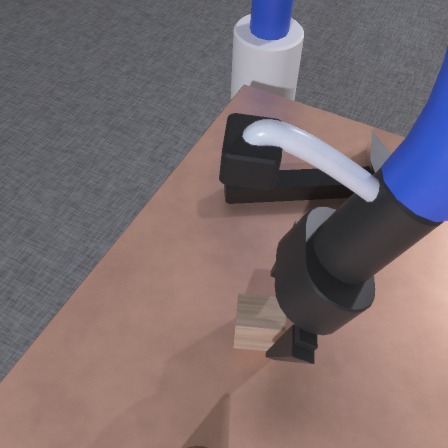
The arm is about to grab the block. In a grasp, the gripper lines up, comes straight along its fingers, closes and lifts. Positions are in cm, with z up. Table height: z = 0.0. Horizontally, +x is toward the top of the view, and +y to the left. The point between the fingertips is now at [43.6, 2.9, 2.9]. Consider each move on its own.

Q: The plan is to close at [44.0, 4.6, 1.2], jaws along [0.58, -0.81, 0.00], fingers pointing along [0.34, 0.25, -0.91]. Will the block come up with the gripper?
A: Yes.

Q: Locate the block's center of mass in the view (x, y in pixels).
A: [259, 323]

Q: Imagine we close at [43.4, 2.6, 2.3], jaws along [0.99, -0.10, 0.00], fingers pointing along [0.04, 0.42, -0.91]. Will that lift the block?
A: Yes.

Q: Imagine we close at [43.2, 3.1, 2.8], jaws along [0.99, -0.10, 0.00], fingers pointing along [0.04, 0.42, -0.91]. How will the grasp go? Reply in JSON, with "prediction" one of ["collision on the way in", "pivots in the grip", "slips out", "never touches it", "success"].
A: {"prediction": "success"}

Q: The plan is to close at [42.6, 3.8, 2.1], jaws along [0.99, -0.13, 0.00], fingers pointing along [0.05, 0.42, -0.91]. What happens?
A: It's held firmly, and lifts cleanly.

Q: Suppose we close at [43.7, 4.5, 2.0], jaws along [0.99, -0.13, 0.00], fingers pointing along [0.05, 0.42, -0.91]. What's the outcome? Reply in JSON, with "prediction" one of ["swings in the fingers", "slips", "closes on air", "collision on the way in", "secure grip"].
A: {"prediction": "secure grip"}

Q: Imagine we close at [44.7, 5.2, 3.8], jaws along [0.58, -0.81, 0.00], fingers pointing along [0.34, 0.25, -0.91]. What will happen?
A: The fingers miss it, and close on air.

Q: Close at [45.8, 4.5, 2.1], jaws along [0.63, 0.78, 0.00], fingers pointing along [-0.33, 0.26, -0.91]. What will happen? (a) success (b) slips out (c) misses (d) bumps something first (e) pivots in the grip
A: d

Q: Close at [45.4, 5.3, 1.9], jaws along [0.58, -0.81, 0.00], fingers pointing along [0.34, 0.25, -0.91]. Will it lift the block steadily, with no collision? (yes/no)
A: no

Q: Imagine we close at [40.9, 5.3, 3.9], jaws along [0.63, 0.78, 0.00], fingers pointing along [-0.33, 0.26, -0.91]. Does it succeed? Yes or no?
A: No

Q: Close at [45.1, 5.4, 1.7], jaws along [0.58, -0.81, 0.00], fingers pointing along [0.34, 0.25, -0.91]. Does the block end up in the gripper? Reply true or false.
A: false

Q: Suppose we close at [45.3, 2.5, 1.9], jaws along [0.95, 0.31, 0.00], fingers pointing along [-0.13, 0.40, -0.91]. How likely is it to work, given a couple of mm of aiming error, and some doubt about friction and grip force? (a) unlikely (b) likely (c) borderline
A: a

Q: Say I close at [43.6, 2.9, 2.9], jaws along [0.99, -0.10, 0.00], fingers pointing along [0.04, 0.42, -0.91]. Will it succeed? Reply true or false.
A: true
